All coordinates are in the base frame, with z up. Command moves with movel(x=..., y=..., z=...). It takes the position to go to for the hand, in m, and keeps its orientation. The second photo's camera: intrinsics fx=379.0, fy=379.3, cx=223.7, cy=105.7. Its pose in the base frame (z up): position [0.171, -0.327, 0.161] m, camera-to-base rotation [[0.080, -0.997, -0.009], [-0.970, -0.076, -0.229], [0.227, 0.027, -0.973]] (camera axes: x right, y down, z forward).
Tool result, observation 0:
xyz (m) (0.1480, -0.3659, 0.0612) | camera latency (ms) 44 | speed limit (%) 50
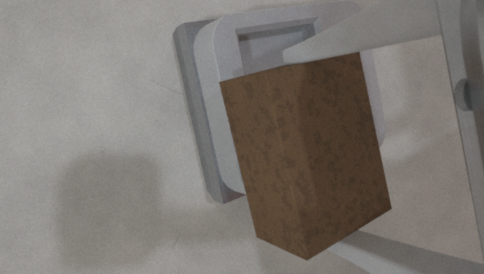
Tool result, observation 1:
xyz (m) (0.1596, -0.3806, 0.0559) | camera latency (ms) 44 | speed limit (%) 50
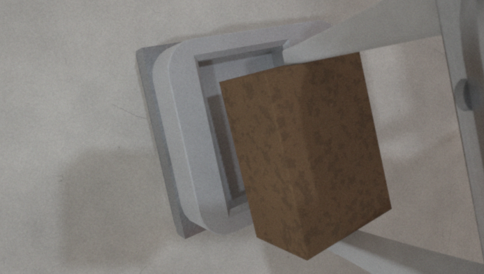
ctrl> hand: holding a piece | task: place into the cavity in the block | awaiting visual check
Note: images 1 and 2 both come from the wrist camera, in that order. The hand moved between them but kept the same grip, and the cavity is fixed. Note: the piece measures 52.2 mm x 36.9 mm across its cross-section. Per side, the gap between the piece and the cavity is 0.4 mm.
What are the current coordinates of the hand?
(0.1596, -0.3806, 0.0559)
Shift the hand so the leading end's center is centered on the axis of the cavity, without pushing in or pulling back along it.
movel(x=0.1666, y=-0.3784, z=0.0559)
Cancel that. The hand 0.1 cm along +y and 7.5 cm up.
movel(x=0.1596, y=-0.3796, z=0.1309)
